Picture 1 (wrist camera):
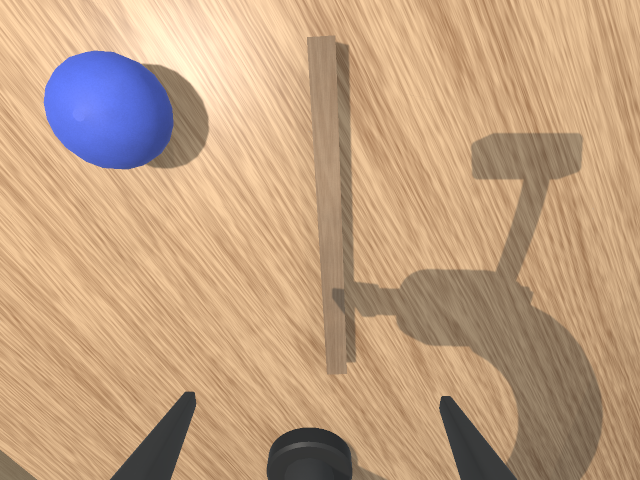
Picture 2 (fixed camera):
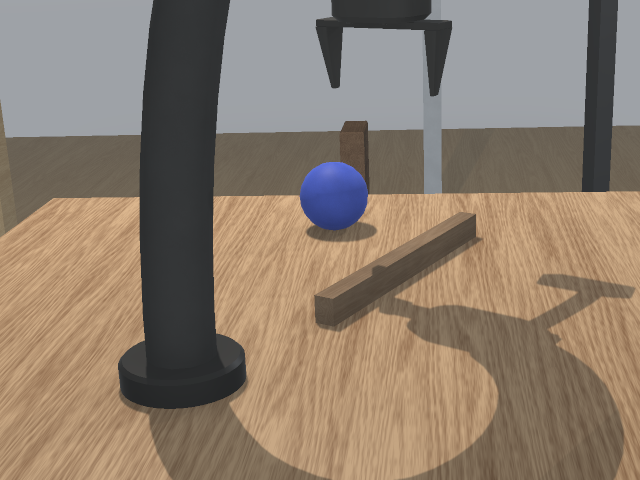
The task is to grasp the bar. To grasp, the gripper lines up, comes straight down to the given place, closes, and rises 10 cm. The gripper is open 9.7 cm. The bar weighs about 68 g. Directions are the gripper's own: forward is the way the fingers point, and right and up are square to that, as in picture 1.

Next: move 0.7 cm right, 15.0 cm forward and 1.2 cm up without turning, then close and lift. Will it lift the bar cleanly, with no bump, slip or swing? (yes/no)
yes
